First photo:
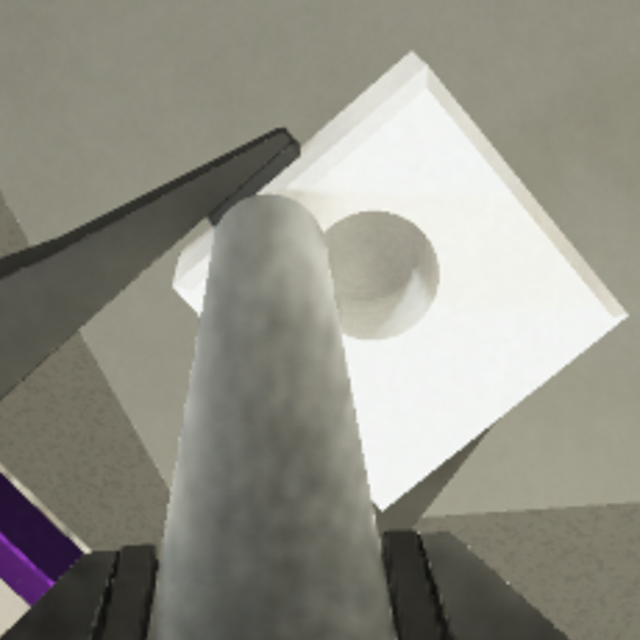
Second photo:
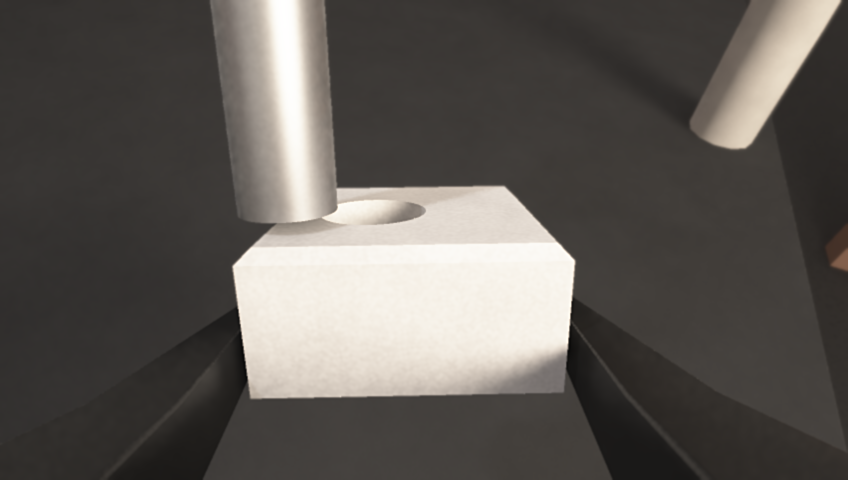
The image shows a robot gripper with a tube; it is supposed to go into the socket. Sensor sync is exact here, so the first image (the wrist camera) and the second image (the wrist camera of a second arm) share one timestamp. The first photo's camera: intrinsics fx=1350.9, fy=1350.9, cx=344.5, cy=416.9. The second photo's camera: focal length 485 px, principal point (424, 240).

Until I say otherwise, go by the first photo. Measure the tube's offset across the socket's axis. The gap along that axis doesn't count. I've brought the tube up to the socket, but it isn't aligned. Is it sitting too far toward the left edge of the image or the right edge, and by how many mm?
The left edge, 14 mm
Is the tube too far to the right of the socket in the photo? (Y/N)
N
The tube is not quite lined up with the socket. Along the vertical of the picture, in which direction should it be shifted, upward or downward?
Downward
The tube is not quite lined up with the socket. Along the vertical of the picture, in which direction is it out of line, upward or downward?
Upward
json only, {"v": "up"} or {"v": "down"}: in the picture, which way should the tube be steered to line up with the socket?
{"v": "down"}
